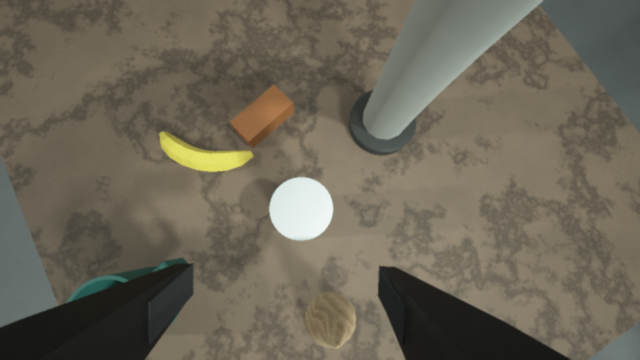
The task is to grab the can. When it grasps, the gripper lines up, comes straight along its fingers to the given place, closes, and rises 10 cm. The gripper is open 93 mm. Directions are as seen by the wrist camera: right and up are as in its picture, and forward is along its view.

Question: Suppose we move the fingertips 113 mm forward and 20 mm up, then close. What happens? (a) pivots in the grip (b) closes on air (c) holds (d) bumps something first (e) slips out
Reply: c

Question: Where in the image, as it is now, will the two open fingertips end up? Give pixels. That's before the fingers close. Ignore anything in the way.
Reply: (249, 212) and (353, 214)

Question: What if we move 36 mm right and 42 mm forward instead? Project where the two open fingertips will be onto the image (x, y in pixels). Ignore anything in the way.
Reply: (277, 256) and (419, 258)

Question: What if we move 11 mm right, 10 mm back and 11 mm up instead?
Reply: (207, 262) and (406, 265)
